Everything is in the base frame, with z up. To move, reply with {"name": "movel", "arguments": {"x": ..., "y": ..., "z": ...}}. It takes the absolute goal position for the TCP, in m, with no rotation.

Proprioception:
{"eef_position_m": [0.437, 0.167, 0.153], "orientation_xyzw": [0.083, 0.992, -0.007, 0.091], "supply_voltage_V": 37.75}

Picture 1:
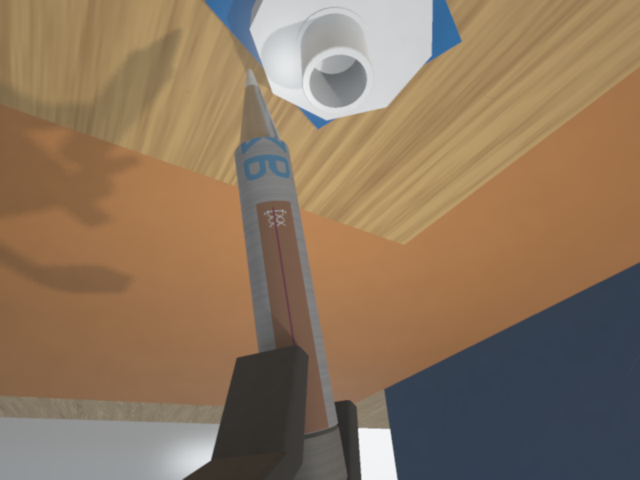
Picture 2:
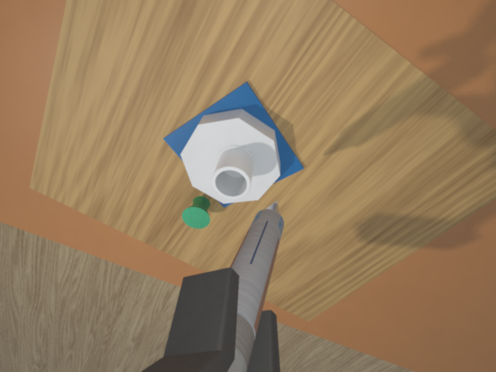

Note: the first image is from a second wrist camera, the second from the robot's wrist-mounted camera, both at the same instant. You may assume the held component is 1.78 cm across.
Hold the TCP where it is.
{"name": "movel", "arguments": {"x": 0.437, "y": 0.167, "z": 0.153}}
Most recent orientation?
[0.083, 0.992, -0.007, 0.091]
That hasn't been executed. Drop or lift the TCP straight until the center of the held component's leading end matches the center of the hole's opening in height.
{"name": "movel", "arguments": {"x": 0.437, "y": 0.167, "z": 0.148}}
